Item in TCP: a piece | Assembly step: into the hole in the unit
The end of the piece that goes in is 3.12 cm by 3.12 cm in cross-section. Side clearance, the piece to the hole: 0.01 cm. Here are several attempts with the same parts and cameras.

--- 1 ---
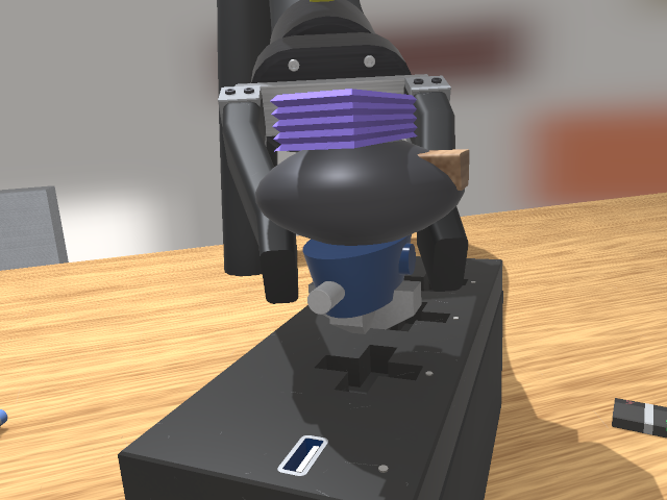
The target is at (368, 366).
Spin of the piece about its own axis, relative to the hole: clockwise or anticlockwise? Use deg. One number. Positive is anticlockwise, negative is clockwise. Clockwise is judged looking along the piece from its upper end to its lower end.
0
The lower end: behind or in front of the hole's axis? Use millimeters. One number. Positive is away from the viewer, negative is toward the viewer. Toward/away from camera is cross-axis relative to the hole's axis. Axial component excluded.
0
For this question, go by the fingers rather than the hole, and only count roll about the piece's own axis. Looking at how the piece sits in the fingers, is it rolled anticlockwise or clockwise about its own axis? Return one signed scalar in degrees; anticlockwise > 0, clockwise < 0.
-25
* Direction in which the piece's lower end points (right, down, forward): [0.06, 0.97, 0.23]
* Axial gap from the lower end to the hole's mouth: 13 mm

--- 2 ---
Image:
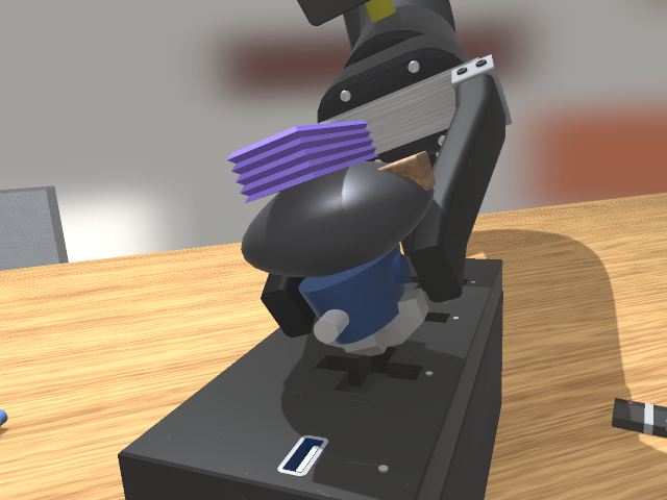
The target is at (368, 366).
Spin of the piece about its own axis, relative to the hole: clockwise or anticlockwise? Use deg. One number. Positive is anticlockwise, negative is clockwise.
3
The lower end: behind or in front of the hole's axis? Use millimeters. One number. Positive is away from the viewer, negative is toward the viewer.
0
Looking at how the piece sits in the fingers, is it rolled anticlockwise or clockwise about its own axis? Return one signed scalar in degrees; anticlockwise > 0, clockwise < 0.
0
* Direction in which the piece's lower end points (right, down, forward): [0.34, 0.93, 0.14]
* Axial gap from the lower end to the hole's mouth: 7 mm

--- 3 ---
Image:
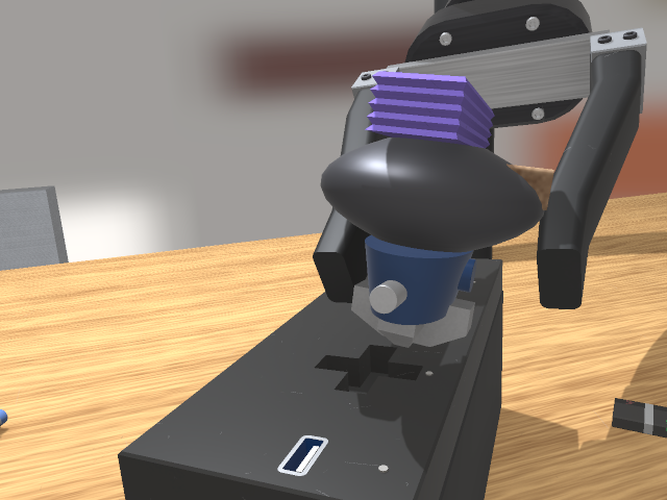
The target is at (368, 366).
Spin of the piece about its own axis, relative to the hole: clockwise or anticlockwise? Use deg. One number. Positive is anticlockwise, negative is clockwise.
0
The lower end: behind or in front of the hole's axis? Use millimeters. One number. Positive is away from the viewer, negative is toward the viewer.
-11
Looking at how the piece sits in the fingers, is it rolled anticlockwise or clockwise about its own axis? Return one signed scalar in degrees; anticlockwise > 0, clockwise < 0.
3
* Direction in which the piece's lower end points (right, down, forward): [-0.12, 0.98, 0.18]
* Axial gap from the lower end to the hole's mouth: 13 mm

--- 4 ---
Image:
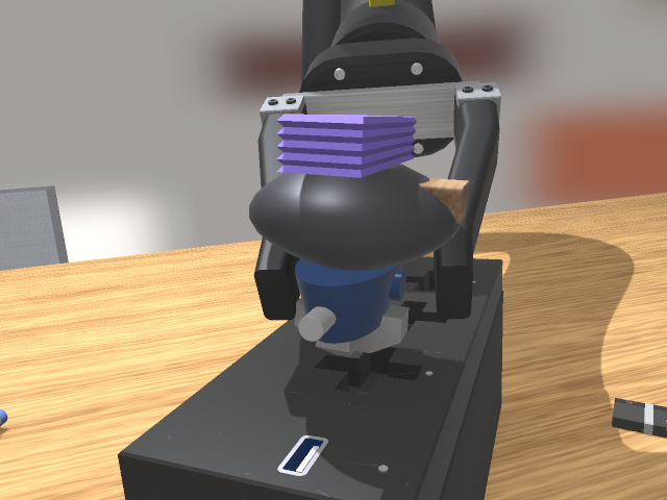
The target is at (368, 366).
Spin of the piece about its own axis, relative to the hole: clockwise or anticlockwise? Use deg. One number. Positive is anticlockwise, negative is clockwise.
3
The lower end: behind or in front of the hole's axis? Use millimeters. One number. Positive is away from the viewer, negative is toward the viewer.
-3
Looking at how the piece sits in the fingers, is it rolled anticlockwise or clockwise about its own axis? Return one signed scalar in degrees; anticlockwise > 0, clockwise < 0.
-11
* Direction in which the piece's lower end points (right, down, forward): [-0.03, 0.97, 0.26]
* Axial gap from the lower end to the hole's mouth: 8 mm

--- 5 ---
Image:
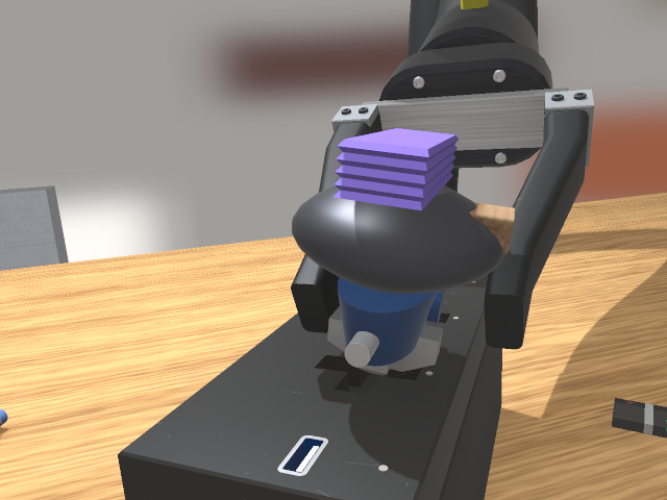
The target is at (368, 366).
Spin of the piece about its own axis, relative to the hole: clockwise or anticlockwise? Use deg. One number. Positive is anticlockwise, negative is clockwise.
4
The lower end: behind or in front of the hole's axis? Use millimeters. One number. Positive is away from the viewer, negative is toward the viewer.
-4
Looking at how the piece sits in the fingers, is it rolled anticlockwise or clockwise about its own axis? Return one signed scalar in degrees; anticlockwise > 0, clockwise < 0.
2
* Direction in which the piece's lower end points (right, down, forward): [-0.09, 0.95, 0.29]
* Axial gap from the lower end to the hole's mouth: 3 mm

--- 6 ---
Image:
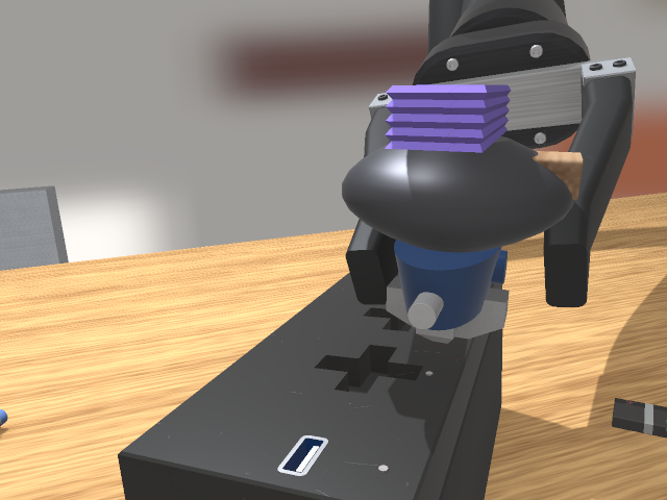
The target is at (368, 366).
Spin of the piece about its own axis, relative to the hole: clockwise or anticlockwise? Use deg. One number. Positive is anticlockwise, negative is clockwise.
0
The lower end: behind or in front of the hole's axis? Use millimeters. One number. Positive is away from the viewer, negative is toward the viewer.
-7
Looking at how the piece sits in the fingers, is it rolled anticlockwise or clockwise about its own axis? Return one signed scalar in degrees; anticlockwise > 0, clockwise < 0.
0
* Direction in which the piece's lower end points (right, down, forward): [0.00, 0.95, 0.30]
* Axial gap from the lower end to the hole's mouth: 14 mm

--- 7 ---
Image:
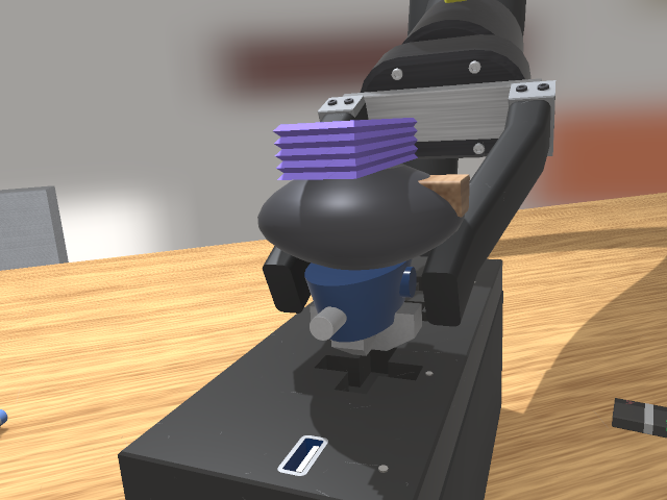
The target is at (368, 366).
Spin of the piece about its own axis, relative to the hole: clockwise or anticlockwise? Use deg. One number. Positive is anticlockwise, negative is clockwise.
0
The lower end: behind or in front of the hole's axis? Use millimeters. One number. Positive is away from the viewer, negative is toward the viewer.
0
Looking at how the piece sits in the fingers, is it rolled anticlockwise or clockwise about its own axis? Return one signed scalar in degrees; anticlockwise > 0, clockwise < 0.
0
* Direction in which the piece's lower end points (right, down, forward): [0.06, 0.97, 0.23]
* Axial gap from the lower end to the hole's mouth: 7 mm

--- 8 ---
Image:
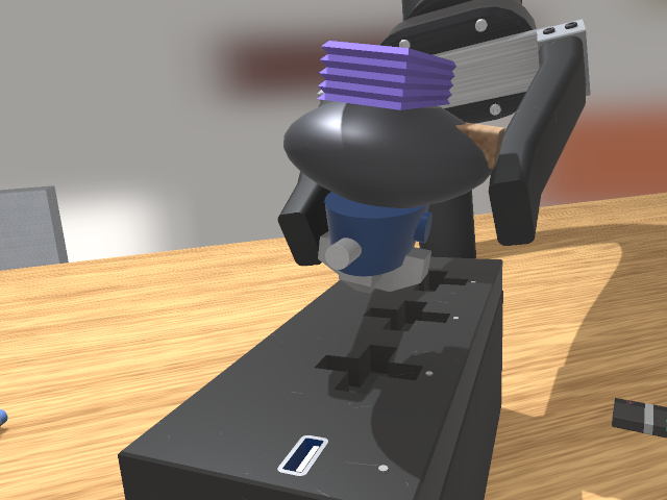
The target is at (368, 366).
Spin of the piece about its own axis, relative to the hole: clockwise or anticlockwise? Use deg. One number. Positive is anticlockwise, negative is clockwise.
0
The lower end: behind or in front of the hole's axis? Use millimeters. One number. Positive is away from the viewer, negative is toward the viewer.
5
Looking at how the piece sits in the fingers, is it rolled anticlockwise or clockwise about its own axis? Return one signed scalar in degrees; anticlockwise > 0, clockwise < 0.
-1
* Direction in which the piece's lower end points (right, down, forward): [-0.10, 0.94, 0.33]
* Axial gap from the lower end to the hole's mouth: 24 mm
